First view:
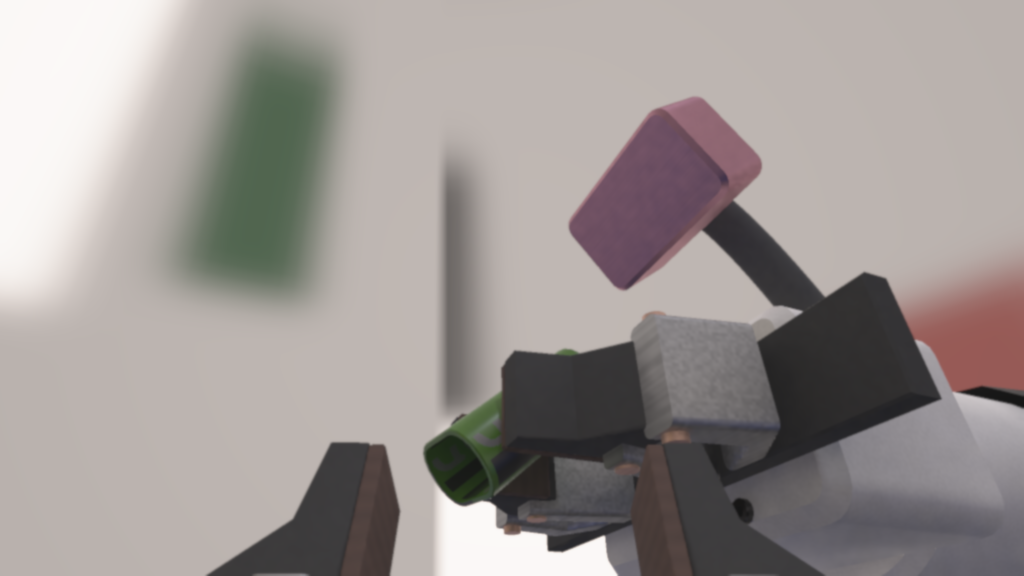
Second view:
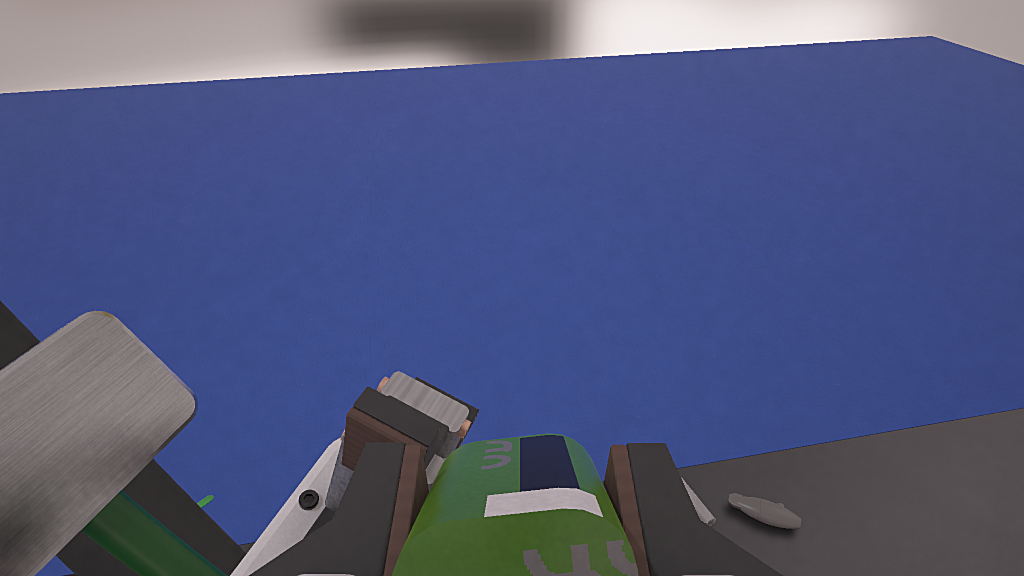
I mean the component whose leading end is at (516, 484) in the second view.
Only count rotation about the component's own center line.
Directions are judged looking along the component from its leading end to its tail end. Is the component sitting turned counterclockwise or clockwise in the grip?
clockwise
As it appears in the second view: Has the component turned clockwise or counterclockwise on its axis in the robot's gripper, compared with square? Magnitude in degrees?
7 deg counterclockwise
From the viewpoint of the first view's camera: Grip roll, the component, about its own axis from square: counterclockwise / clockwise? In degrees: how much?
7 deg clockwise
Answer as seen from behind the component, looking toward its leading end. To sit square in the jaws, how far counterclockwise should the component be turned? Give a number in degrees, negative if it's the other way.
-7
